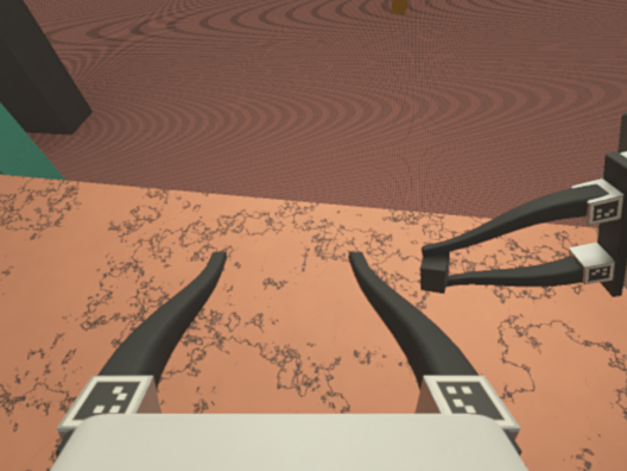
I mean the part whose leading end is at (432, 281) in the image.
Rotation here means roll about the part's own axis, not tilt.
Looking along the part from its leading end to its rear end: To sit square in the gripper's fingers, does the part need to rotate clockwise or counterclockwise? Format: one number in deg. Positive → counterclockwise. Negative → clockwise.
10
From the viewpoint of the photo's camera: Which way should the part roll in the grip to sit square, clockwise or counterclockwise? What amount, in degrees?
10 degrees counterclockwise
